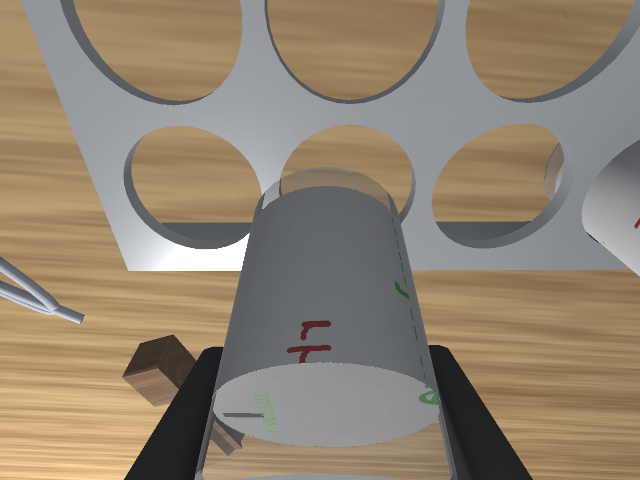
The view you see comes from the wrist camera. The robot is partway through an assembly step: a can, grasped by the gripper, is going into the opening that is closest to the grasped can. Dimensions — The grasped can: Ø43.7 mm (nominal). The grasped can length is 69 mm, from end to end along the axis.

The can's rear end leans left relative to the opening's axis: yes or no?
Yes

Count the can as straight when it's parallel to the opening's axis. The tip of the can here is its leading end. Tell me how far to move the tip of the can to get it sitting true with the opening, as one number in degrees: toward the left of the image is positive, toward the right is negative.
2°

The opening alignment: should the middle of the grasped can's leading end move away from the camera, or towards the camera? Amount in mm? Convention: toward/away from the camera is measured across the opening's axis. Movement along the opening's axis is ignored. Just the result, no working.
Towards, 3.7 mm

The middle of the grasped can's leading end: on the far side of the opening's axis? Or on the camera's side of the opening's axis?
Far side

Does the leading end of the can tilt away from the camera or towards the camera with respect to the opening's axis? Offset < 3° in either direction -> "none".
Towards

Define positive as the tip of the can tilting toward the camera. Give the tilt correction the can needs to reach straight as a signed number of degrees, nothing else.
-11

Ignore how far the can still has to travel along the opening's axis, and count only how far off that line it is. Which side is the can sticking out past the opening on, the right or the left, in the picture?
left

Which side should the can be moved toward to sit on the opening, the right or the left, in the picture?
right

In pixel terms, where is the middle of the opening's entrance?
(347, 193)

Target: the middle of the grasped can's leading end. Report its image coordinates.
(325, 224)

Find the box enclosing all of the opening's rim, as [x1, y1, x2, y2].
[279, 125, 415, 248]

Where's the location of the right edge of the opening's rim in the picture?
(415, 187)

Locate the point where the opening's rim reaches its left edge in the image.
(280, 199)

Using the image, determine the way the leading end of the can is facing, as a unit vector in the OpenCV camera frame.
[0.01, -0.70, 0.71]

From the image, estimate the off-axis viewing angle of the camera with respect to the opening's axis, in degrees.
26°

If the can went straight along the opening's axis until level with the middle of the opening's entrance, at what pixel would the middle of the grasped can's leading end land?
(325, 205)
